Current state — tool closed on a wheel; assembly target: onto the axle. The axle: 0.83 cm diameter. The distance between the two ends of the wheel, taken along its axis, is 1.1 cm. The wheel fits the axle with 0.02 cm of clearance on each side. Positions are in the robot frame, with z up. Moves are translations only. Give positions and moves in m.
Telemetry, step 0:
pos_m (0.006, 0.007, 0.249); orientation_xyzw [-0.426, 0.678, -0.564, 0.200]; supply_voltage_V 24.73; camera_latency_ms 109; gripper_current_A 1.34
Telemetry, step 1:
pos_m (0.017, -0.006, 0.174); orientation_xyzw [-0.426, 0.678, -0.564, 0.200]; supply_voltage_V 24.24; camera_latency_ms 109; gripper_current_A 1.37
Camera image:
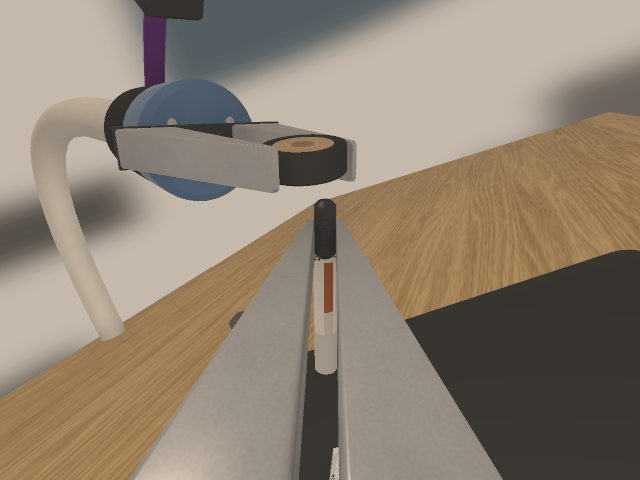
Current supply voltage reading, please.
24.24 V
